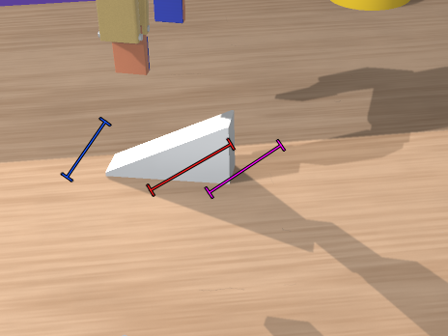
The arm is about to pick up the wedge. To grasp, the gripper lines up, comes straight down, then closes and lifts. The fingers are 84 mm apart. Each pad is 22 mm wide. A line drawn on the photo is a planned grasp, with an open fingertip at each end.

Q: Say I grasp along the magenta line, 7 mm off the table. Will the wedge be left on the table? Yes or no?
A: Yes
